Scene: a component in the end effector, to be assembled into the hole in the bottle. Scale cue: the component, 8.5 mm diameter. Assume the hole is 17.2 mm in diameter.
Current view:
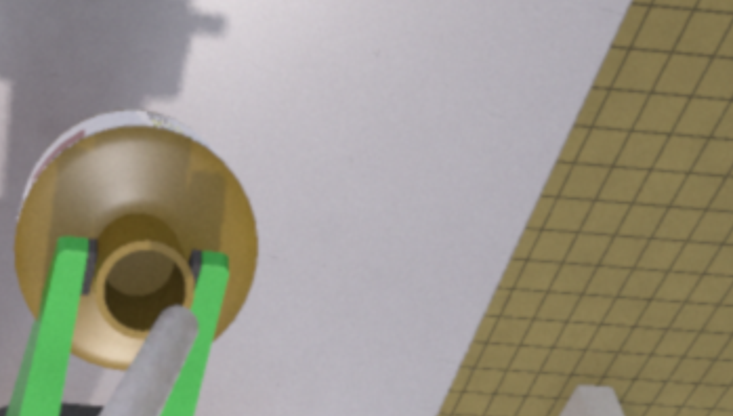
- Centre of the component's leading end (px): [177, 326]
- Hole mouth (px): [144, 291]
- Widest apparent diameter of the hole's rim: 83 px
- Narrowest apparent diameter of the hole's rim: 81 px
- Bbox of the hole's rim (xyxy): [103, 249, 186, 331]
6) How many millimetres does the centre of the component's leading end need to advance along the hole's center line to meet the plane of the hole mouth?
Can't tell exactly when looking along the axis: roughly 0 to 17 mm. A side view would help.
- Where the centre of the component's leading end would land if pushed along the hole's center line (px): [172, 310]
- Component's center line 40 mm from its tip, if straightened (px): [198, 393]
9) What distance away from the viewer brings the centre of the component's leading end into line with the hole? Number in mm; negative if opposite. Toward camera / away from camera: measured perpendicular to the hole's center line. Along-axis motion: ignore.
-5.7
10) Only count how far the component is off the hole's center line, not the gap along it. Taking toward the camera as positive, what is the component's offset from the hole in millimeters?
-5.7 mm
